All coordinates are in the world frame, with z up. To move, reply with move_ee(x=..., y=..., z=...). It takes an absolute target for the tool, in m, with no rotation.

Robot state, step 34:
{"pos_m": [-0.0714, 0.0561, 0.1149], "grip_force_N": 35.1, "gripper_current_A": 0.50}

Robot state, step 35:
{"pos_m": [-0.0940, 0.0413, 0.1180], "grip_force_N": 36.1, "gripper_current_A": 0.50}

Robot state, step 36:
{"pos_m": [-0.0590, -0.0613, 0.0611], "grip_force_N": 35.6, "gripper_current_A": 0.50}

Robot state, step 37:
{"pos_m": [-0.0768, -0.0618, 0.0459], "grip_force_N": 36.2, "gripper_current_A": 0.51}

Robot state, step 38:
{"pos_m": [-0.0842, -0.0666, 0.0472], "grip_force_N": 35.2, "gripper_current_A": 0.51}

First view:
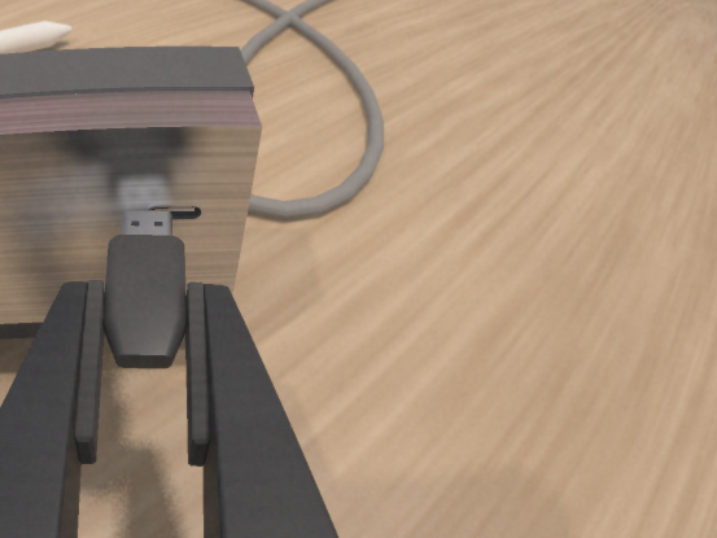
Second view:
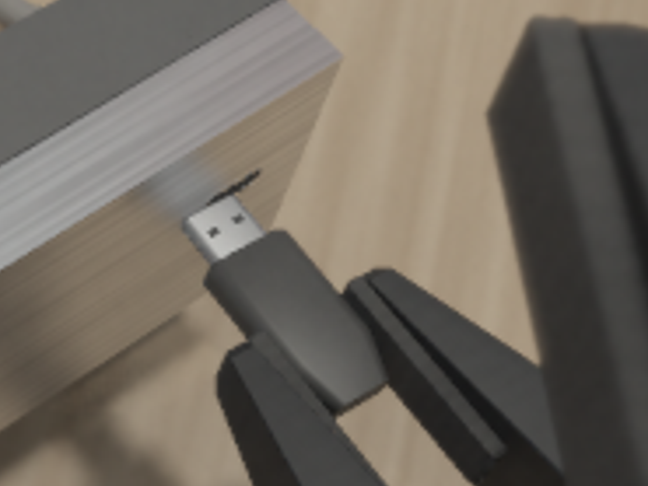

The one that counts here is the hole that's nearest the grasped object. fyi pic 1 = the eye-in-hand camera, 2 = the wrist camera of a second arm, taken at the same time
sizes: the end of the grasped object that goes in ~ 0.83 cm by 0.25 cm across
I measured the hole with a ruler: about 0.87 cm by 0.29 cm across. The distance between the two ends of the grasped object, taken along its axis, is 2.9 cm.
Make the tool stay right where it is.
move_ee(x=-0.0842, y=-0.0666, z=0.0472)
